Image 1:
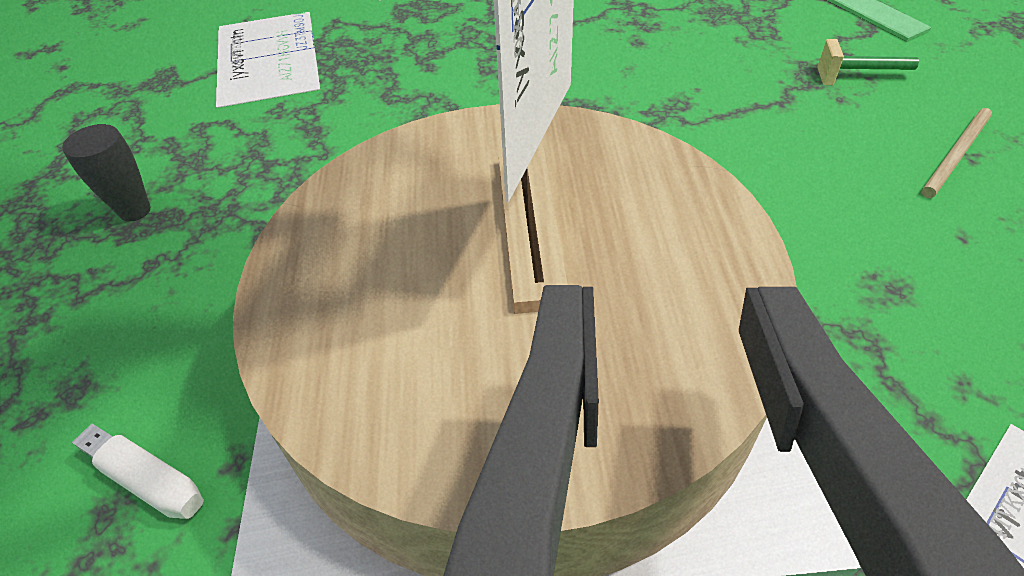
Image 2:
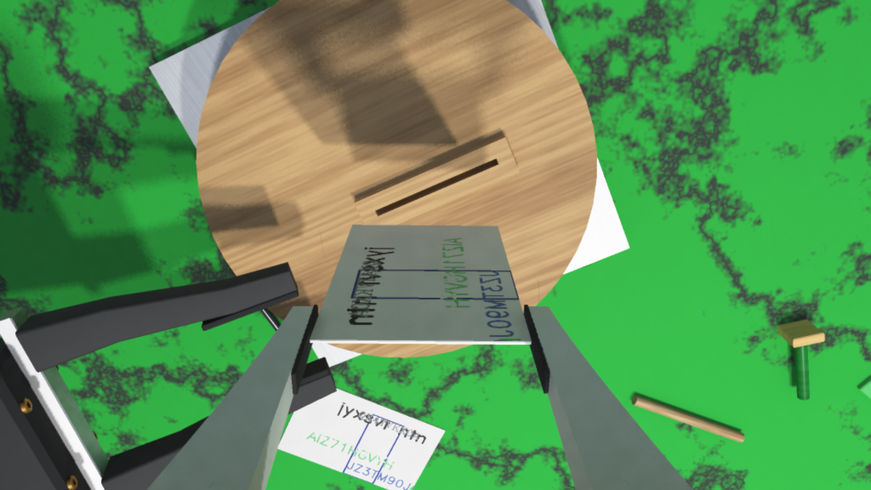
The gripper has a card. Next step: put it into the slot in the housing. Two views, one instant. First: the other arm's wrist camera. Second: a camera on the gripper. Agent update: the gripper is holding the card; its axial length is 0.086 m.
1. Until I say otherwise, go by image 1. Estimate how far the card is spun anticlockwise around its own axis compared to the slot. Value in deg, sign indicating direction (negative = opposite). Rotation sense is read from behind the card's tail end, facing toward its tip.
-24
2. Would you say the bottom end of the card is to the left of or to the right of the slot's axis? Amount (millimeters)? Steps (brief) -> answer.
Tip at (540, 138), slot at (530, 217)
Gap along the axis ≈ 35.0 mm
Pushed straight in, it lands at (541, 229)
Its miss has a component of 11.2 px to the right
Scale that way ≈ 3.15 px/mm
Offset = 11.2 / 3.15 = 3.6 mm
Final answer: right, 3.6 mm
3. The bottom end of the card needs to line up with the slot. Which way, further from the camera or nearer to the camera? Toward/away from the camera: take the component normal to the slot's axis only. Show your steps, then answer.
Image 1: tip at (540, 138), slot at (530, 217)
Image 2: tip at (425, 226), slot at (436, 187)
Let g be the gap along the axis, d the offset away from image 1's camera, and s the offset to the right in image 1
s ≈ 3.6 mm
In image 1 it looks 21.4 mm out along the axis: 0.73 g + 0.69 d - 0.01 s = 21.4
In image 2 it looks -4.3 mm across the axis (right is positive): 0.95 d + 0.31 s = -4.3
Solving: g = 34.8 mm, d = -5.7 mm
Final answer: further
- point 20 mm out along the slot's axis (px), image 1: (528, 168)
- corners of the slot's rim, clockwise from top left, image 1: (518, 162), (526, 161), (544, 282), (534, 283)
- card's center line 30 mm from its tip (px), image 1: (540, 37)
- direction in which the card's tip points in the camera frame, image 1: [0.03, 0.64, 0.77]
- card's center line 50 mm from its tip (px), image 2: (423, 281)
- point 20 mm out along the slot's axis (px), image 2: (436, 201)
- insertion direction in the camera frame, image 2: [0.00, -0.35, 0.94]
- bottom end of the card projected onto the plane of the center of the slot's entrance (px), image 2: (426, 199)
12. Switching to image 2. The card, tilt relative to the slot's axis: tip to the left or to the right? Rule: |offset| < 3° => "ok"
ok
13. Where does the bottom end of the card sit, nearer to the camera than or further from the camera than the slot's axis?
further
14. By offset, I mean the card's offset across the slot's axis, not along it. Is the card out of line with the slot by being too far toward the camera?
No
